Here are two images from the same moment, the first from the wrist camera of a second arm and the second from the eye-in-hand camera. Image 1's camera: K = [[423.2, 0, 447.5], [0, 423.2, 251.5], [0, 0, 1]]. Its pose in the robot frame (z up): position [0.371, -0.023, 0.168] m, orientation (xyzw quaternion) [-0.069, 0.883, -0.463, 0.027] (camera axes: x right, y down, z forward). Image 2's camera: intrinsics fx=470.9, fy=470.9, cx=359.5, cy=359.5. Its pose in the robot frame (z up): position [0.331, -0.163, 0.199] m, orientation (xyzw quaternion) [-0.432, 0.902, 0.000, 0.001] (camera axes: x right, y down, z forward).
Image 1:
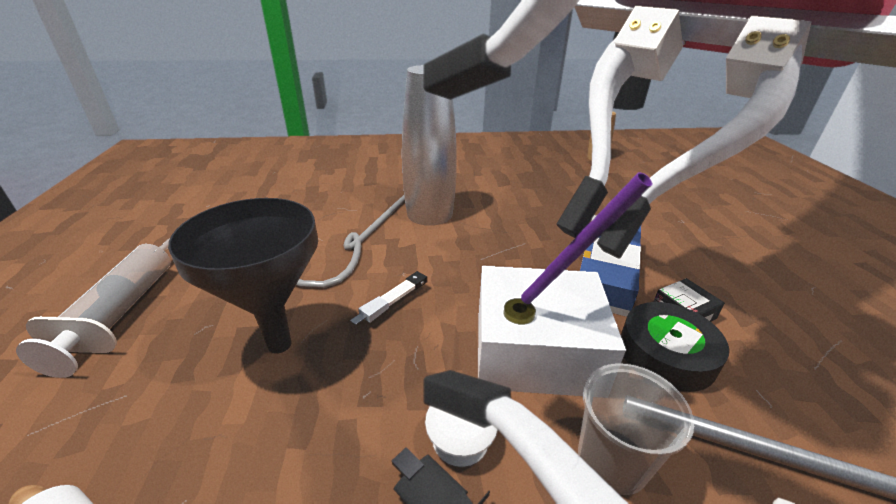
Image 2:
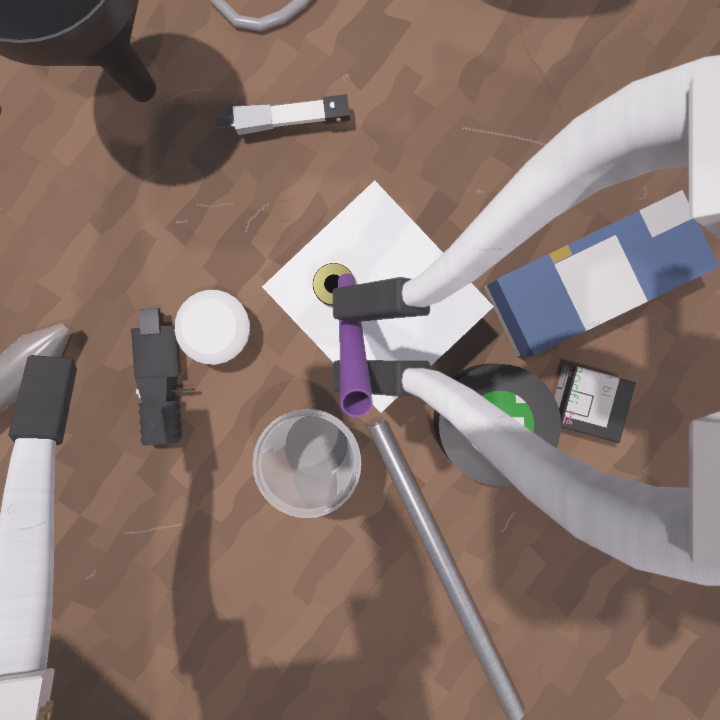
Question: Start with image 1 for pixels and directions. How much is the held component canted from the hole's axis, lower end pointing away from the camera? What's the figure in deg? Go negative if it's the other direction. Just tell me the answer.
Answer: 12
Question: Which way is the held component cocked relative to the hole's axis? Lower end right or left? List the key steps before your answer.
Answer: Lower end at [526, 298]
50 mm back along its center line: [591, 233]
If it were straight, that would be at [542, 202]
The difference has a component of 52.4 px right
At about 2.67 px/mm, that's 52.4 / 2.67 = 19.6 mm
Its back end leans asin(19.6 / 50) = 23° that way, so its lower end points left
Final answer: Left
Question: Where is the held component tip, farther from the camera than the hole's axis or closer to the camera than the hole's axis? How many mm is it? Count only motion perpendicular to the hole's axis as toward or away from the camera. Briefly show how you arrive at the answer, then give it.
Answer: Lower end at [526, 298], hole at [519, 307]
Gap along the axis ≈ 3.1 mm
Pushed straight in, it lands at [525, 303]
Its miss has a component of 5.5 px farther from the camera
Scale that way ≈ 1.42 px/mm
Offset = 5.5 / 1.42 = 3.9 mm
Final answer: 3.9 mm farther
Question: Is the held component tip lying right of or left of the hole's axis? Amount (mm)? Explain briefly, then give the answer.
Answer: Lower end at [526, 298], hole at [519, 307]
Gap along the axis ≈ 3.1 mm
Pushed straight in, it lands at [525, 303]
Its miss has a component of 5.2 px right
Scale that way ≈ 2.19 px/mm
Offset = 5.2 / 2.19 = 2.4 mm
Final answer: 2.4 mm right
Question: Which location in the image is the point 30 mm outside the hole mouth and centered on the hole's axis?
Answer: [527, 254]
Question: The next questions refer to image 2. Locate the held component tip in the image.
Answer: [346, 282]
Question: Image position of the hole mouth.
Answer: [333, 283]
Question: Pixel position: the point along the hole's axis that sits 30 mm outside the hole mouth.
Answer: [327, 266]
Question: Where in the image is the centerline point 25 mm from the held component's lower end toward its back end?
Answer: [348, 306]
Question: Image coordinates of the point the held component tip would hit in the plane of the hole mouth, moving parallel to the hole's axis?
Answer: [347, 283]
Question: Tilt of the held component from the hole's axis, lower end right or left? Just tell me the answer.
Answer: Left
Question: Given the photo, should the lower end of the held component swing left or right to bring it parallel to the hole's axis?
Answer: Right
